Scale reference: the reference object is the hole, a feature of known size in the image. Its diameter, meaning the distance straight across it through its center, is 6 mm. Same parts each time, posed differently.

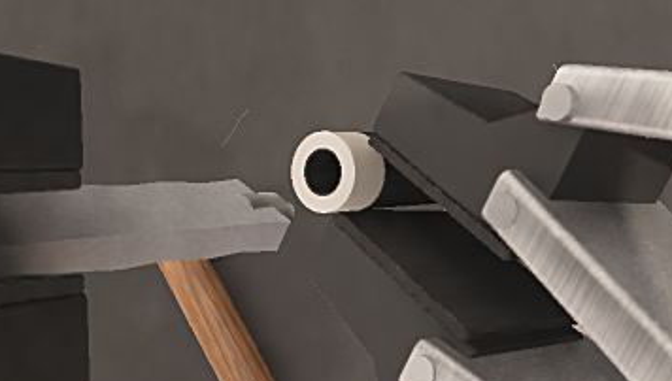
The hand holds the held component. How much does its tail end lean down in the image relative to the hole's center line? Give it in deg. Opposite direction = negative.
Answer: -0.1
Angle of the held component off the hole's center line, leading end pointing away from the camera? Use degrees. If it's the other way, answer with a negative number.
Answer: +1.1
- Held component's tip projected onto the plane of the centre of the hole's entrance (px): [322, 209]

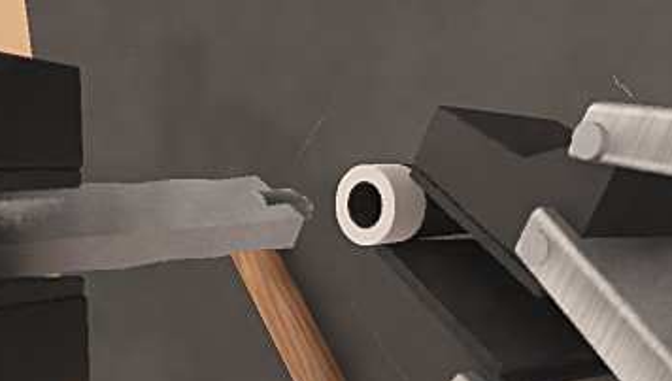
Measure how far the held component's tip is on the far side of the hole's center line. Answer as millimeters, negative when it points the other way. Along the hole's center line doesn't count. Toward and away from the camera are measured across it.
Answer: 0.0
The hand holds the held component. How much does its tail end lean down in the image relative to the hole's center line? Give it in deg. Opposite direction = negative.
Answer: +0.4
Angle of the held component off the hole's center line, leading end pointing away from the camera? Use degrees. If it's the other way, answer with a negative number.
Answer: 0.0
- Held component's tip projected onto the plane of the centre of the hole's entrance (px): [364, 204]

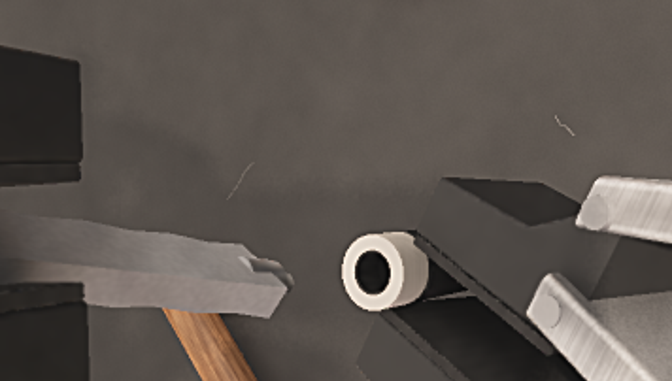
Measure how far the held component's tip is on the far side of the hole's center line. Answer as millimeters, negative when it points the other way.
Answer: -1.6
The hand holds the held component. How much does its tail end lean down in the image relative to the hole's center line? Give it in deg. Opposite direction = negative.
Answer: -12.1
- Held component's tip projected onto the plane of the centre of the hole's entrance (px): [380, 268]

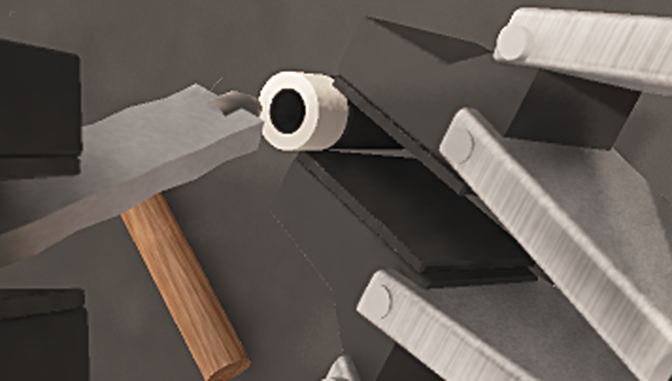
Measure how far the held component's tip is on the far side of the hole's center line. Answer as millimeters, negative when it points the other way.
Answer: -4.5
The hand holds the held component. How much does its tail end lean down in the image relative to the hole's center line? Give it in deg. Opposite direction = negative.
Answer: +18.5
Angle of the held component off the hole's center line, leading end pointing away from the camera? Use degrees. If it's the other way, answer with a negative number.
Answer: +7.0
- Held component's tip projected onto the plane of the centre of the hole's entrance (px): [312, 109]
